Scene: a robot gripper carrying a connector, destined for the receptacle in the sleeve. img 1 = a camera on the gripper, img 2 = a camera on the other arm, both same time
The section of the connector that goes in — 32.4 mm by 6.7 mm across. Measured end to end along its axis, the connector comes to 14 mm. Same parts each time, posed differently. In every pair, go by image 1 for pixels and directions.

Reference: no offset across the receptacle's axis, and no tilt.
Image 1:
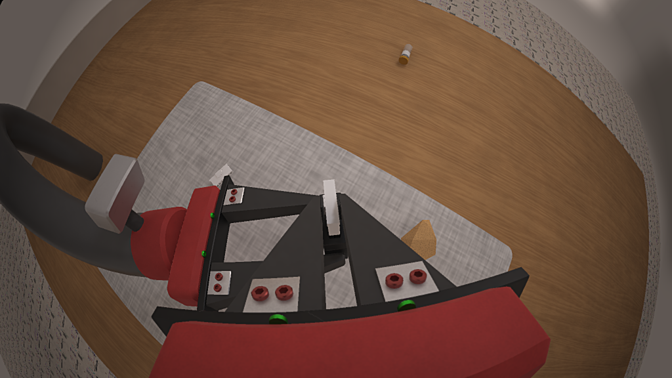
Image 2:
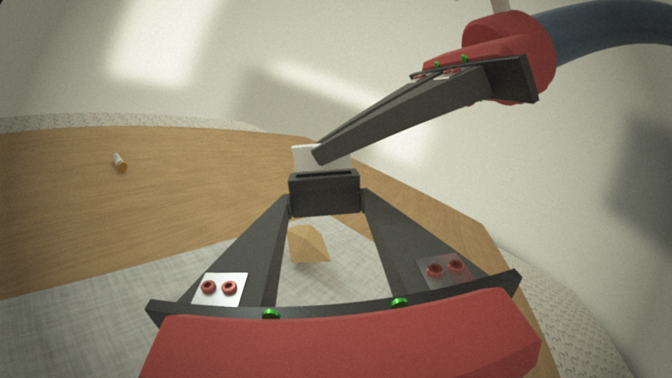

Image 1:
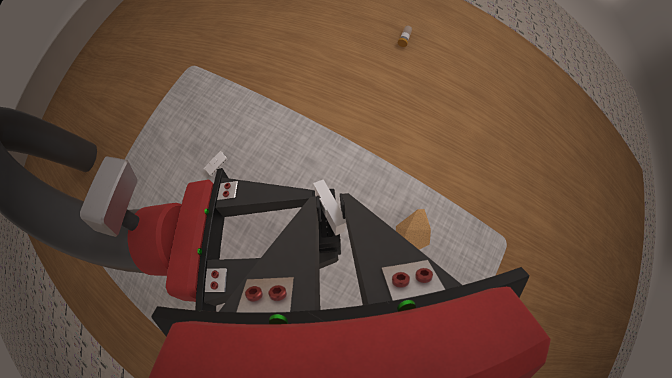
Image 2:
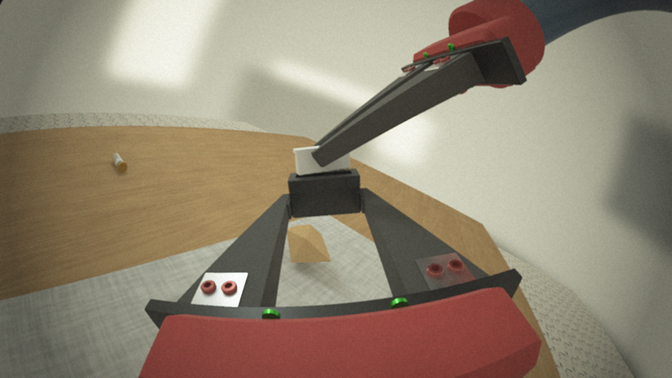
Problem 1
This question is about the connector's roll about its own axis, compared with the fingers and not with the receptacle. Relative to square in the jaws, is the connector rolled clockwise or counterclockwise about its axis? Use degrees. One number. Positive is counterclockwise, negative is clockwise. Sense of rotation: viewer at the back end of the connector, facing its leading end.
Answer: 20.0
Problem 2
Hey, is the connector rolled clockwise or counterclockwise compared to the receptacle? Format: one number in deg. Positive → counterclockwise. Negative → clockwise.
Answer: 20.1
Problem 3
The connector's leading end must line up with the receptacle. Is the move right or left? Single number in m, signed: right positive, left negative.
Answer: -0.0027
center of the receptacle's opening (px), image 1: x=325, y=214
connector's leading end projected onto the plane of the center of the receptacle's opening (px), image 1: x=329, y=214

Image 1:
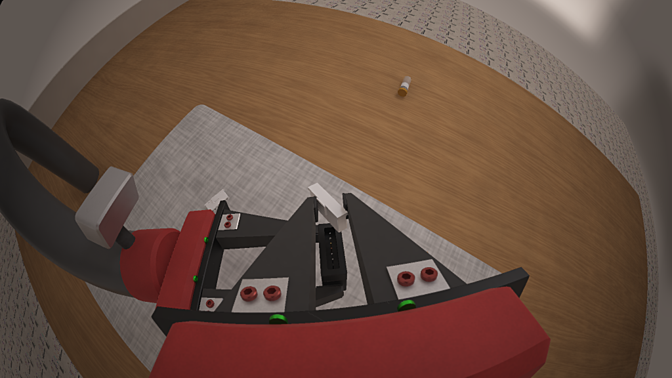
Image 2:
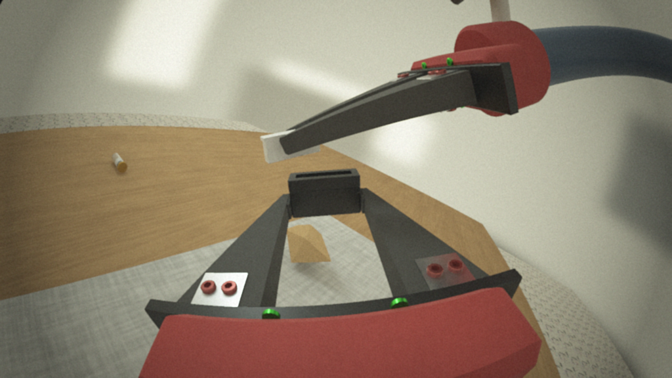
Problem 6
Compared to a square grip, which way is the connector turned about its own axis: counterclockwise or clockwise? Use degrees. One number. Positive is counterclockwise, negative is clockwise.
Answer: 29.1
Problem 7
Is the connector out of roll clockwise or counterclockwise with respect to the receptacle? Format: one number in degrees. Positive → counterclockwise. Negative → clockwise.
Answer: 29.0
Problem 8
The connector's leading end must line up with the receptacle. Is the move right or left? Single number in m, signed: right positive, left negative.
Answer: 0.0007
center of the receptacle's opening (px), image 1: x=331, y=246
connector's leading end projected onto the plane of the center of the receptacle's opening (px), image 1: x=329, y=227

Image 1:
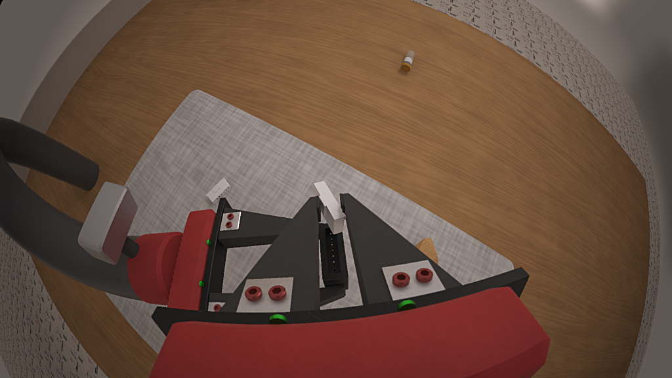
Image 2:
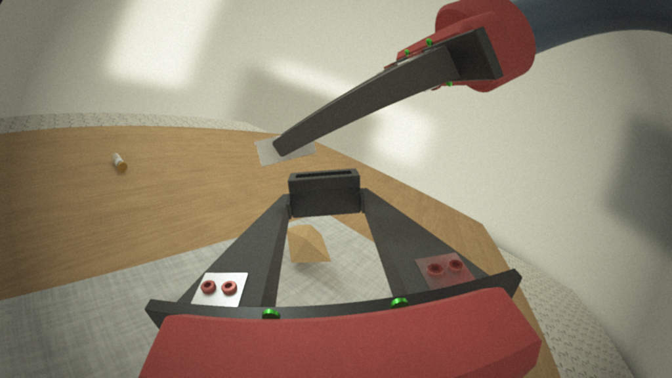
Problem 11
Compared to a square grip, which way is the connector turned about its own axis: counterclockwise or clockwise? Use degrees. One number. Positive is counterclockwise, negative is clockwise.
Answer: 18.6
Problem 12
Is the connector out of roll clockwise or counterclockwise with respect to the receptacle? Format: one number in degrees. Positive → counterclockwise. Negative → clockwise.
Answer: 18.2
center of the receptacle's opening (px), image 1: x=332, y=249
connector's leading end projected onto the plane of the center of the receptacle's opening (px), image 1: x=329, y=224

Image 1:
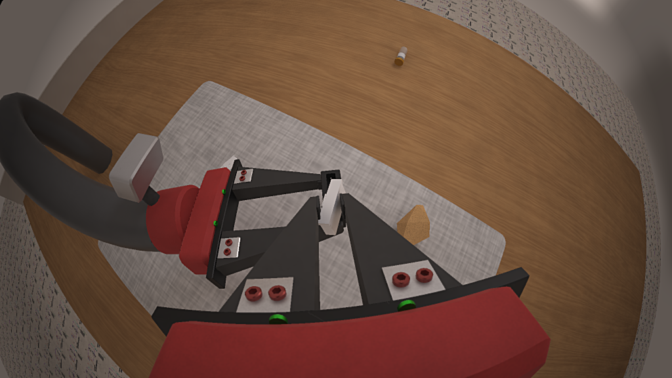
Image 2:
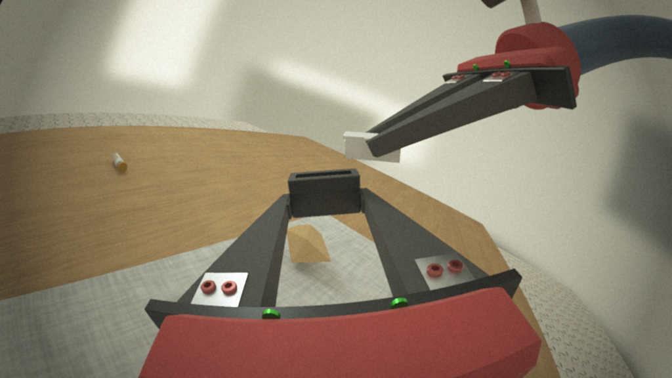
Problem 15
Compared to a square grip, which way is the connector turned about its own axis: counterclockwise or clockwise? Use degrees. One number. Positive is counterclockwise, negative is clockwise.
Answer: -19.4
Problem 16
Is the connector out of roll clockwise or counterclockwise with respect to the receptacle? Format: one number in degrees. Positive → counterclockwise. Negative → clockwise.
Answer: -19.3
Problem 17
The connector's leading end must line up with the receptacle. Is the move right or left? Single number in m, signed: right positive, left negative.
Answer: -0.0016
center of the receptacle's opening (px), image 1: x=332, y=188
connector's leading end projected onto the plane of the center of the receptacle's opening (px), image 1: x=337, y=220
